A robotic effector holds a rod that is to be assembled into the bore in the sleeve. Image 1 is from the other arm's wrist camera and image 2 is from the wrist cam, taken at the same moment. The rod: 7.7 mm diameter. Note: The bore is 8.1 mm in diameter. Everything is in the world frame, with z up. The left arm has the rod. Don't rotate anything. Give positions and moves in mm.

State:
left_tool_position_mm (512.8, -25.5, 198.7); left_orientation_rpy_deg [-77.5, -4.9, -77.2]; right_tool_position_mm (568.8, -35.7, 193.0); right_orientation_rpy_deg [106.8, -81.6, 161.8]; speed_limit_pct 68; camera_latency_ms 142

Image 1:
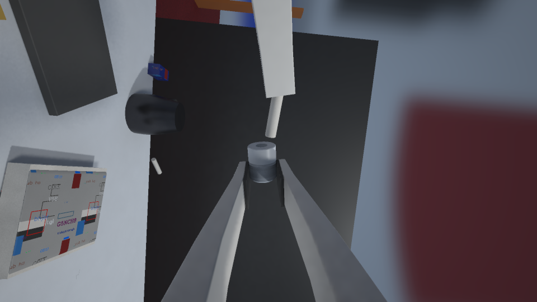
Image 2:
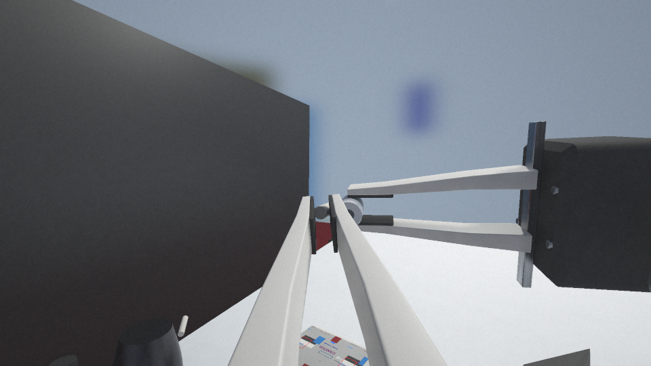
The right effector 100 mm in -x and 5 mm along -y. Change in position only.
(-100.0, -5.0, 0.0)
